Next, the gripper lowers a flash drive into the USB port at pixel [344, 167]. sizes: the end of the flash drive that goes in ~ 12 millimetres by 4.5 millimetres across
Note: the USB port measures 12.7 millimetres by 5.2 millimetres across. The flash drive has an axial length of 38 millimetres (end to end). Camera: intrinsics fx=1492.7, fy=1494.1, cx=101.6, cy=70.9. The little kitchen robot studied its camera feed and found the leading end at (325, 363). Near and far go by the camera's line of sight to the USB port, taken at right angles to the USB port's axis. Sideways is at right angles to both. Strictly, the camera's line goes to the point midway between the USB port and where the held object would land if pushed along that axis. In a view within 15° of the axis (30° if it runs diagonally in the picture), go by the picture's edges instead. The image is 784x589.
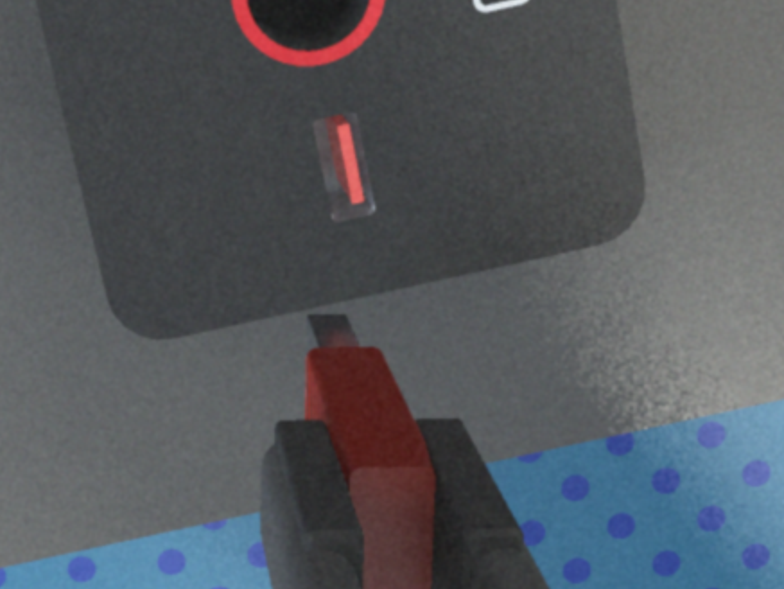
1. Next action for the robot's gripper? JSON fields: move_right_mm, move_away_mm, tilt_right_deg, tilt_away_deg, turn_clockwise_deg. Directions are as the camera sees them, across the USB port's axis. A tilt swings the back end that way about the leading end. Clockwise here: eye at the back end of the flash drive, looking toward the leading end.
{"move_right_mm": 12.1, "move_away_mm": -16.2, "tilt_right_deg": 1, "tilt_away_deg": 0, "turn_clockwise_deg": -12}
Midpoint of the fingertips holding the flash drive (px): (366, 490)
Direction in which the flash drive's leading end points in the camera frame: [0.00, -0.21, 0.98]
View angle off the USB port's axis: 18 degrees
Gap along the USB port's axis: 10.5 mm
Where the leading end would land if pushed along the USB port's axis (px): (311, 329)
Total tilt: 1 degree
